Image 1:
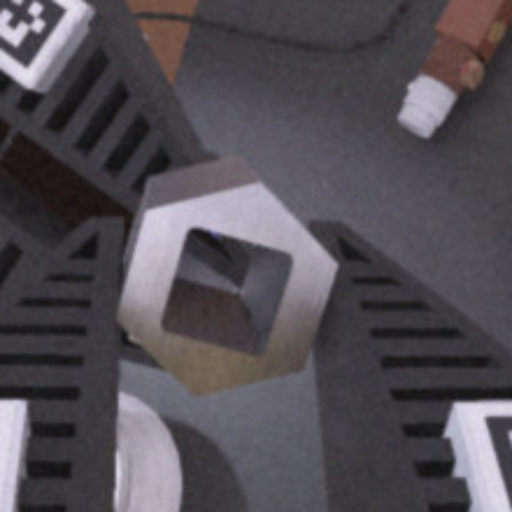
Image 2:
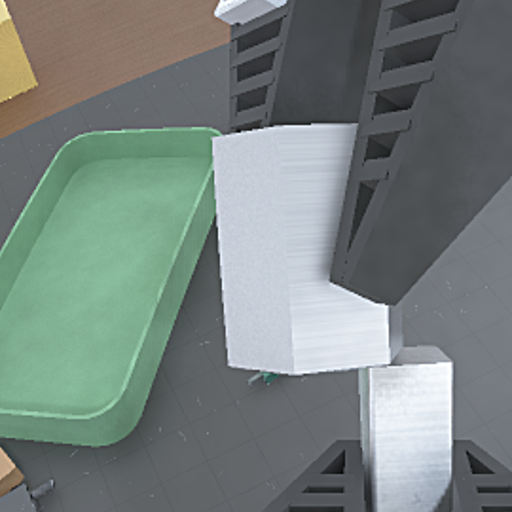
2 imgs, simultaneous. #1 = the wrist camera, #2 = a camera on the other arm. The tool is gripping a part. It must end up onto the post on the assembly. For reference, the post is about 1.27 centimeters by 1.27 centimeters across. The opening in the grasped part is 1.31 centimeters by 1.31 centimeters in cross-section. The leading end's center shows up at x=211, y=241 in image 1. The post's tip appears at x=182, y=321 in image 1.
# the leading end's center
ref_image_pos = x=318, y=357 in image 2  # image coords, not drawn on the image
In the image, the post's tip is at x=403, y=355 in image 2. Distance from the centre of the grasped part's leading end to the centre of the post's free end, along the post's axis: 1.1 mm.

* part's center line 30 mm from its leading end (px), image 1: x=225, y=286
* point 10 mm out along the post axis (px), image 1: x=182, y=339
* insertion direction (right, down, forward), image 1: [0.03, -0.21, 0.98]
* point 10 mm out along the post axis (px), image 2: x=402, y=291
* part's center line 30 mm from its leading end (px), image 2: x=306, y=153
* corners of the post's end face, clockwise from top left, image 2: x=357, y=349, x=435, y=345, x=454, y=362, x=368, y=367
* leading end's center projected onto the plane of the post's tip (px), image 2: x=318, y=364
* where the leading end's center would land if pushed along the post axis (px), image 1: x=211, y=240
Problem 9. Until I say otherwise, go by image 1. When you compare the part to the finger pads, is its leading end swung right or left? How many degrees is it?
0 degrees
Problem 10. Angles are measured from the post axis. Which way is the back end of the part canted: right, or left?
It's canted right.
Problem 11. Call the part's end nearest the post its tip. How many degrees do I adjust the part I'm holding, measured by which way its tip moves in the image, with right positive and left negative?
2°
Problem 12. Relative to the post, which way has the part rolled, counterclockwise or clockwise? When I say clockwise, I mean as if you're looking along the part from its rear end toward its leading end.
counterclockwise
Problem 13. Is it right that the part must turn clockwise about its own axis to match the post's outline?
yes
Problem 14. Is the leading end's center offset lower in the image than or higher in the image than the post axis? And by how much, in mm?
higher, 12.7 mm
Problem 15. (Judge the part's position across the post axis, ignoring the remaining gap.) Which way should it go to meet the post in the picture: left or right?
Left
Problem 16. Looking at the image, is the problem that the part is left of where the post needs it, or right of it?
It's right of it.
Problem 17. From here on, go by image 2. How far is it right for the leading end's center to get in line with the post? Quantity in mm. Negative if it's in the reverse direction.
12.8
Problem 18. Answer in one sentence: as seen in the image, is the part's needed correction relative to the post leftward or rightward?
Its needed correction is rightward.
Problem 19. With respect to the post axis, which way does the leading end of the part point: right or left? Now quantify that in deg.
right, 1 degree
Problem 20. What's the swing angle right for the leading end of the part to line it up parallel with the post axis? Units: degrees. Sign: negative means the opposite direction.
-1
